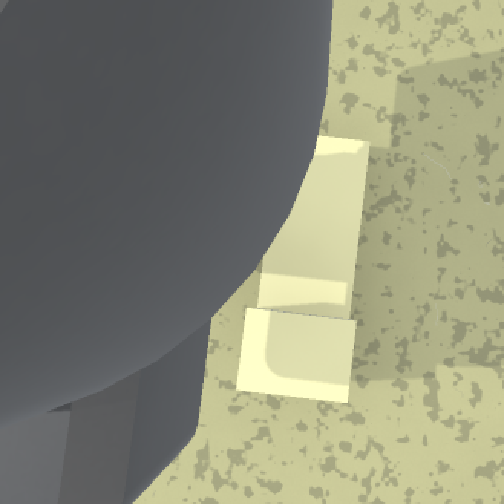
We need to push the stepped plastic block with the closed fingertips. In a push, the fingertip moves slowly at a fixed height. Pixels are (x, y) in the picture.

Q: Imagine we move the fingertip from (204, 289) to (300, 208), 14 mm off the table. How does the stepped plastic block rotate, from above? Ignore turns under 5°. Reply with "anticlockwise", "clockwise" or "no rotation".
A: clockwise
